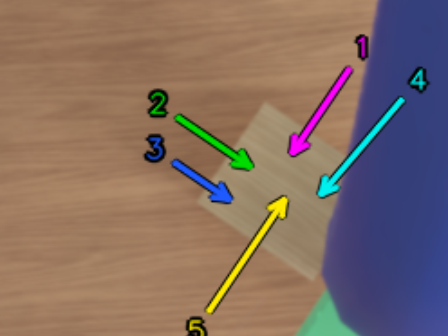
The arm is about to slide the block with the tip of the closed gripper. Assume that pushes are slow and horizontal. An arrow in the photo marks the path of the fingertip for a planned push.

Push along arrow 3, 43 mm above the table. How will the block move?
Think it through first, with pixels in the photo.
The push goes from (175, 162) to (228, 199).
In the photo, it goes mostly right.
The center of mass is at (288, 192).
The push's line passes below the center of mass.
Pushing right, below the center of mass, turns it counterclockwise.
Answer: It slides, and turns counterclockwise by about 10° (seen from above).
